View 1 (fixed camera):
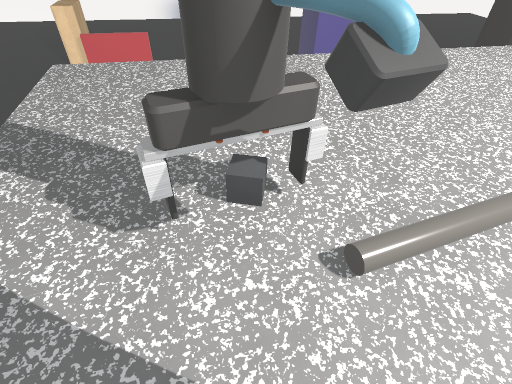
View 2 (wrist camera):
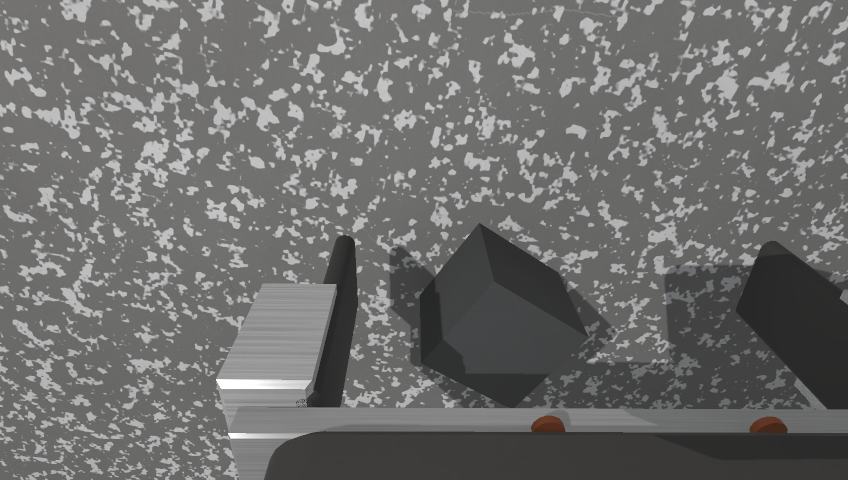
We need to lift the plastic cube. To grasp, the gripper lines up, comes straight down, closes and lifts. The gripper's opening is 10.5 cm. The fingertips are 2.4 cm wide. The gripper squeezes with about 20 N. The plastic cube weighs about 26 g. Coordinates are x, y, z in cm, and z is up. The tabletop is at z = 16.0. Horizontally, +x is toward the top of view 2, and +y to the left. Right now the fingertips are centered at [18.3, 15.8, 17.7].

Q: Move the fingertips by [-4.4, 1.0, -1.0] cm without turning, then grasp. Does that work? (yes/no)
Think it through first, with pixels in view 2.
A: Open fingertips: [339, 368] and [655, 370]
Their height above the table: 0.6 cm
Way in: clear.
The fingers overlap it by 2.4 cm from their tips.
They meet a corner or a slope.
That's too steep for friction to hold.
Answer: no
